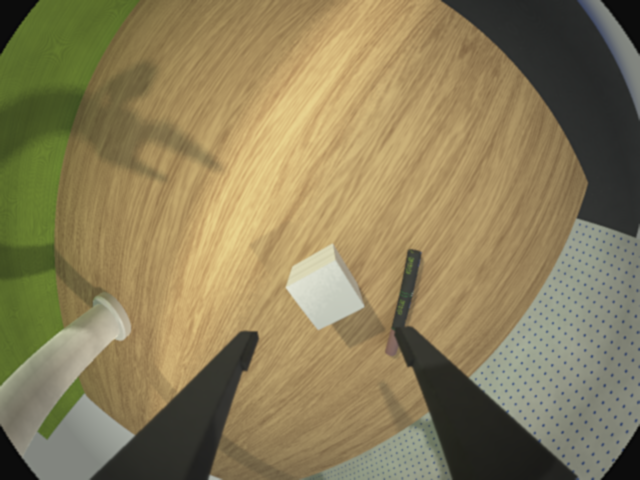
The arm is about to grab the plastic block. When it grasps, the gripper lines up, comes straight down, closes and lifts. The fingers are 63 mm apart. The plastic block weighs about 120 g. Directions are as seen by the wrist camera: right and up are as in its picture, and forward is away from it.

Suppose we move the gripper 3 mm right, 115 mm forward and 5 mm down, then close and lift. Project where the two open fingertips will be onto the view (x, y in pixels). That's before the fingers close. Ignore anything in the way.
(293, 291) and (359, 289)

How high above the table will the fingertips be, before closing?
36 mm

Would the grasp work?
Yes.
